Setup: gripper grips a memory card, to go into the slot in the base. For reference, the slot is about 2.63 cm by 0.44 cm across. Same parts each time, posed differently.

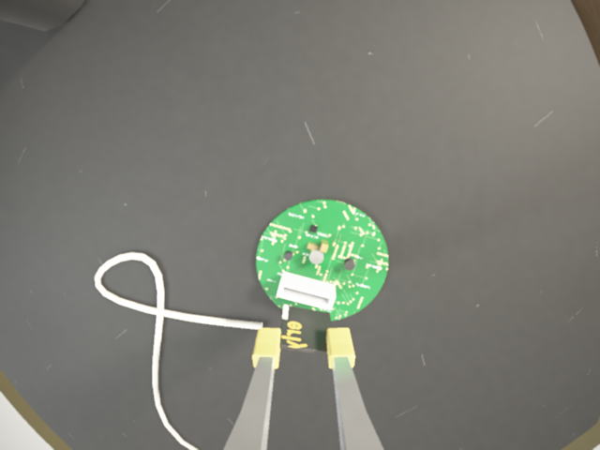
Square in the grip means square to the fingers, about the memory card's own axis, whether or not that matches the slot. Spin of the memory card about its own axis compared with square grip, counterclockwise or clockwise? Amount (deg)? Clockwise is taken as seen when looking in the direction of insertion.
11.8 deg clockwise

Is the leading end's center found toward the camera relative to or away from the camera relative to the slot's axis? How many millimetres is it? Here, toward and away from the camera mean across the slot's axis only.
2 mm away

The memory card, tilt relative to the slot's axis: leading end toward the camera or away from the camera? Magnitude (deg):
0.8 deg toward

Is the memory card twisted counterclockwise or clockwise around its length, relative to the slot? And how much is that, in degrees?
3.1 deg counterclockwise

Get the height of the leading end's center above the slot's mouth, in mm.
11

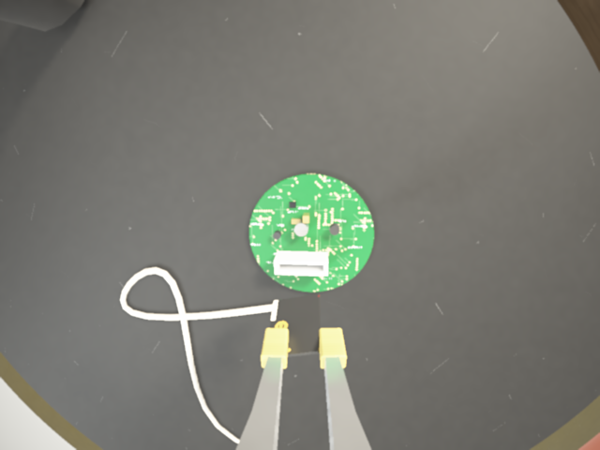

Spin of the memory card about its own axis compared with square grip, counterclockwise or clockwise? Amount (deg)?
18.8 deg counterclockwise

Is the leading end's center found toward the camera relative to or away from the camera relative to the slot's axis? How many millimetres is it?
3 mm away

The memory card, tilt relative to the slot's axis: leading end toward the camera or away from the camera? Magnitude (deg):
19.8 deg toward

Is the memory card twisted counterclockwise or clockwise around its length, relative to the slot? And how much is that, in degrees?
17.5 deg counterclockwise

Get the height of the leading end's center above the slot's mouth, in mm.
28

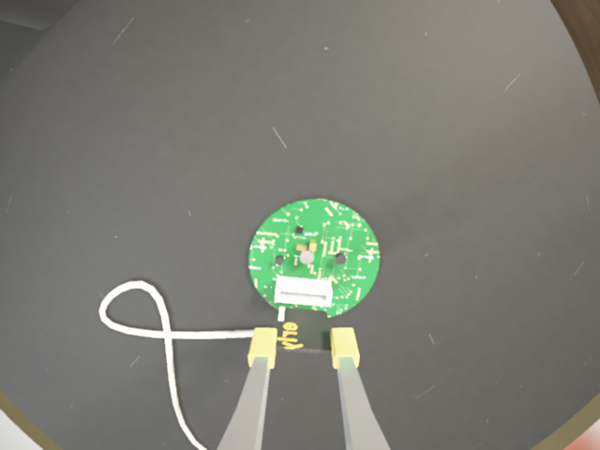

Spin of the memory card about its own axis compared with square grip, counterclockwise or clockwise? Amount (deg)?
5.9 deg clockwise

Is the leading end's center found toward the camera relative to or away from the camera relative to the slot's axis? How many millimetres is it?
0 mm

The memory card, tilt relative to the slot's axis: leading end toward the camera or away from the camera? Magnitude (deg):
0.0 deg

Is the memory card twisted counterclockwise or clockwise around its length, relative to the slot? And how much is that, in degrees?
0.0 deg

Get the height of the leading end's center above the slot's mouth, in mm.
13

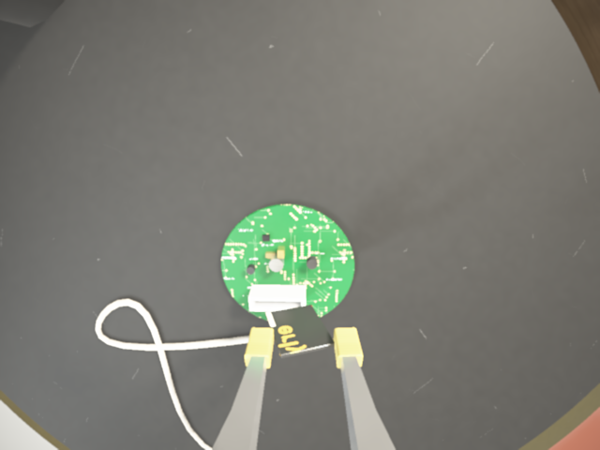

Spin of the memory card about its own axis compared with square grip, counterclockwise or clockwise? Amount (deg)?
0.1 deg clockwise

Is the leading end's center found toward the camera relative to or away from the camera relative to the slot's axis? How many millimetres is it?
5 mm toward

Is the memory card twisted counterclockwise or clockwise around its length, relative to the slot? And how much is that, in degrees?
0.0 deg

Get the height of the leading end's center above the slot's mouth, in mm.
10

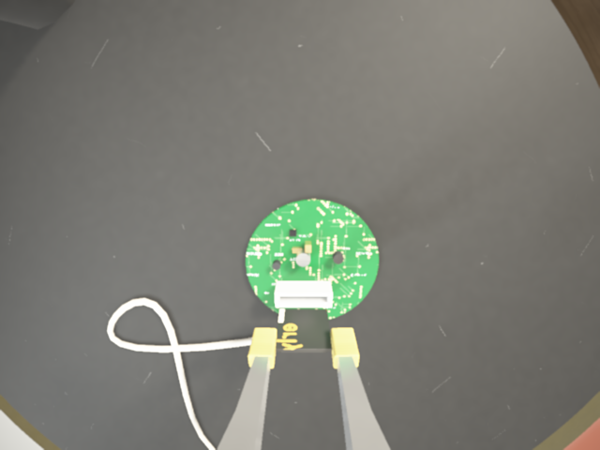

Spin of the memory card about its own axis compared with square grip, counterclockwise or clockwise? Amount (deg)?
0.0 deg

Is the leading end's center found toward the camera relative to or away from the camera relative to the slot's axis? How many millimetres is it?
0 mm

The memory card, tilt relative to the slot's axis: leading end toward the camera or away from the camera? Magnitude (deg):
0.0 deg

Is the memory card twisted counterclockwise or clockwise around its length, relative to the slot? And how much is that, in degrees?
0.0 deg

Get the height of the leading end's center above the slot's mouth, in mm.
10

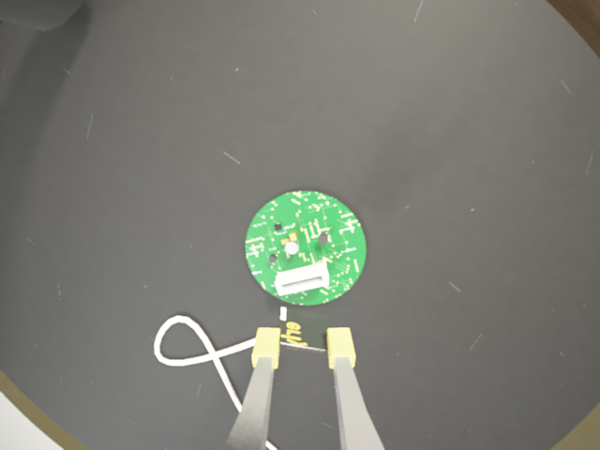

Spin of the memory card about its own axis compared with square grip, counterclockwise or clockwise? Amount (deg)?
14.1 deg clockwise

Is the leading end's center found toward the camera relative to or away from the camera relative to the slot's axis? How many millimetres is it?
2 mm away

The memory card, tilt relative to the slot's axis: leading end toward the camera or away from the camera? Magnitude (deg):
4.5 deg away

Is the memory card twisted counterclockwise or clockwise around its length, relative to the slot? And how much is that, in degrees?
30.8 deg clockwise

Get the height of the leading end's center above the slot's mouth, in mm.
29

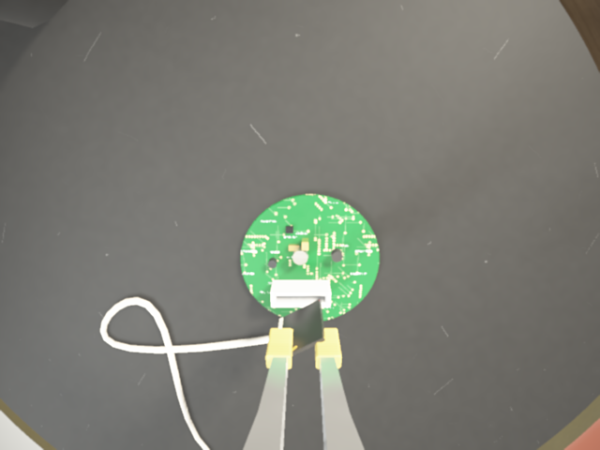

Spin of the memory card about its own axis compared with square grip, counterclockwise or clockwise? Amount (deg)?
31.5 deg counterclockwise

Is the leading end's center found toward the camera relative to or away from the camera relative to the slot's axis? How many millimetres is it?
4 mm away

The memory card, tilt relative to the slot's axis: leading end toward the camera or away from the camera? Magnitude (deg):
0.0 deg

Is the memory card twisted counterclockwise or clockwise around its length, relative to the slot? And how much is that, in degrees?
31.5 deg counterclockwise

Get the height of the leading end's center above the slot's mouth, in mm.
4

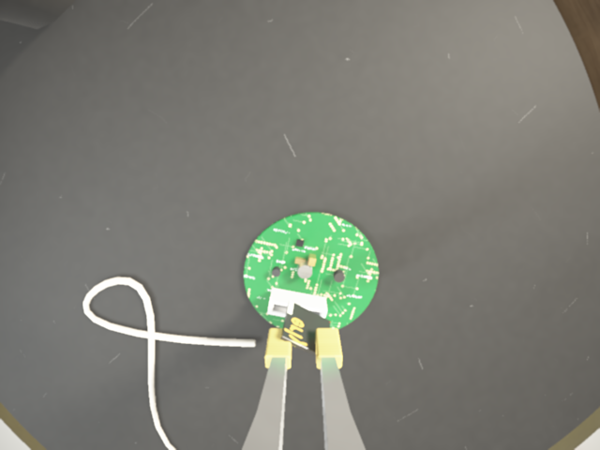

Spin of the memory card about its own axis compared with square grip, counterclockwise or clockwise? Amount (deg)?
30.1 deg clockwise

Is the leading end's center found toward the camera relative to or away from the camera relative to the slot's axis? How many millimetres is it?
3 mm toward

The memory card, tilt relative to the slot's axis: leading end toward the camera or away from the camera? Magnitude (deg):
0.8 deg away

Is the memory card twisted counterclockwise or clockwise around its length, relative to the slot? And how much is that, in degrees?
18.1 deg clockwise

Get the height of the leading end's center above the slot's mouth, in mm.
5
